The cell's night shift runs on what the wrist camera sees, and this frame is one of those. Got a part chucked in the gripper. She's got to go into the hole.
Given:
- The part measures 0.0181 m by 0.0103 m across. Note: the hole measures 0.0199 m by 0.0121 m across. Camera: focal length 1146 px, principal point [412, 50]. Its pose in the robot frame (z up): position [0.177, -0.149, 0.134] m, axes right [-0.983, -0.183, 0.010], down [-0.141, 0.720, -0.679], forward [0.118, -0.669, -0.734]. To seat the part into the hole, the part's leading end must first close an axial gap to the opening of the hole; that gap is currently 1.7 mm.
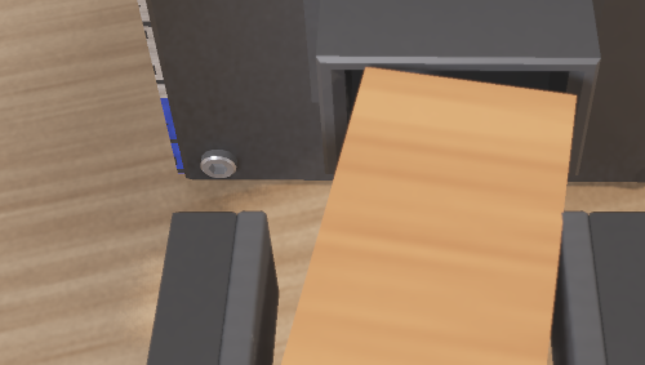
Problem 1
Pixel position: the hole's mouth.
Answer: [454, 122]

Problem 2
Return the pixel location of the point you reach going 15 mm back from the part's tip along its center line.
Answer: [441, 256]

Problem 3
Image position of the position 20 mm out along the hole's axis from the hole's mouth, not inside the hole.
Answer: [461, 317]

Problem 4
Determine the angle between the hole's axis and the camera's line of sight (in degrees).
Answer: 50.9 deg

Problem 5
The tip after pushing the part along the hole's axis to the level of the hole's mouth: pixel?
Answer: [468, 99]

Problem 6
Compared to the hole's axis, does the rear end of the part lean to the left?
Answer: yes

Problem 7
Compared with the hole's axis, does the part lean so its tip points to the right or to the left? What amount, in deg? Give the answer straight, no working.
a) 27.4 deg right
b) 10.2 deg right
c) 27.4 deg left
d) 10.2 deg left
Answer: b

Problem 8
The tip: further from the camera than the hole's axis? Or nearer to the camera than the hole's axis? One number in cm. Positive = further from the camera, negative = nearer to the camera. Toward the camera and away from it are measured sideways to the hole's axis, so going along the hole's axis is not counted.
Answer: -0.31

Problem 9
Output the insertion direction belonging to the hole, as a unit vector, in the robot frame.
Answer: [0.18, -0.98, 0.00]

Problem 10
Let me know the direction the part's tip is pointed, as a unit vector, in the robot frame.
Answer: [0.00, -1.00, -0.01]

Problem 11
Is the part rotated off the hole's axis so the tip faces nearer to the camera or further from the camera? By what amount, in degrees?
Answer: further, 1.1 deg

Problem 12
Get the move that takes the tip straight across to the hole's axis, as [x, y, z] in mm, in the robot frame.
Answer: [1.0, 0.2, -3.2]

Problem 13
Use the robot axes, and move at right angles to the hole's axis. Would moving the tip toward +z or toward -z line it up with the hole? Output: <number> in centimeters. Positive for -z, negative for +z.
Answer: 0.32
